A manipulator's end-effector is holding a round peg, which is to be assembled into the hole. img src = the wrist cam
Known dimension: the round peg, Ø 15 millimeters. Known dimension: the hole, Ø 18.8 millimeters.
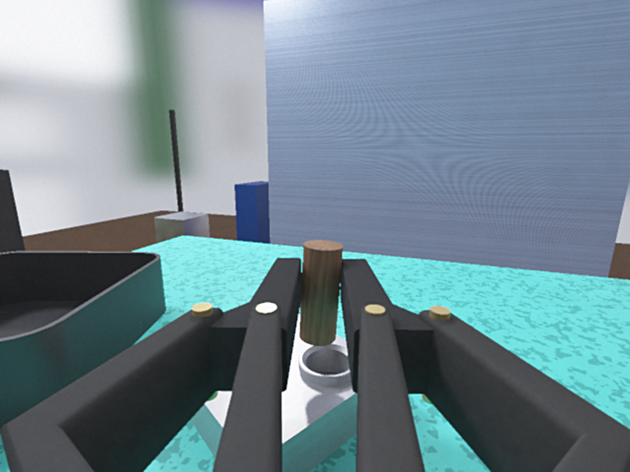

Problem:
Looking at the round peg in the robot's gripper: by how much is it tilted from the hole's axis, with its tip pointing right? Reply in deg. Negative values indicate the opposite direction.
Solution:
-2.9

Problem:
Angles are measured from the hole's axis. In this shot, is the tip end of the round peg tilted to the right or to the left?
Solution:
It's tilted to the left.

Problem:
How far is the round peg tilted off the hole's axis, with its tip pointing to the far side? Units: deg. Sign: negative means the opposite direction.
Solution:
-0.3

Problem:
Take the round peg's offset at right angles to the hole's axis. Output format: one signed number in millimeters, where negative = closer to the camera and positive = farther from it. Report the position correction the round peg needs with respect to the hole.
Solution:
2.7

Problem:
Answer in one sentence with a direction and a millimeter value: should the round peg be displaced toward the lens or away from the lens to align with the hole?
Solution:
It should be displaced 2.7 mm away from the lens.

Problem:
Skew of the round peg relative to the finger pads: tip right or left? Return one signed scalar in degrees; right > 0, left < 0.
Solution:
-2.9

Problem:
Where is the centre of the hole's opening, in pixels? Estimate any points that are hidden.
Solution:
(328, 358)

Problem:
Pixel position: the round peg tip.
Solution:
(317, 335)

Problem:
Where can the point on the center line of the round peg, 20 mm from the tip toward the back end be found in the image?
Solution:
(320, 289)

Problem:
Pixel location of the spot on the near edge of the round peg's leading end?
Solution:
(317, 346)

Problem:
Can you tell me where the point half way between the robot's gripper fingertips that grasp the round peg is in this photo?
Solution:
(321, 278)

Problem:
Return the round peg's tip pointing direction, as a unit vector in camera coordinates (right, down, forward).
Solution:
[-0.06, 0.97, 0.22]

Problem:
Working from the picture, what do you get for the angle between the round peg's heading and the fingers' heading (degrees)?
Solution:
90.3

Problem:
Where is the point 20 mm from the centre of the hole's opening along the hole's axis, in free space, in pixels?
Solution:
(328, 313)

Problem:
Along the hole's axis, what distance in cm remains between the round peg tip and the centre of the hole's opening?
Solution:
1.17 cm

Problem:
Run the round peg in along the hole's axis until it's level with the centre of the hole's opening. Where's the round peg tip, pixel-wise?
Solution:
(317, 361)
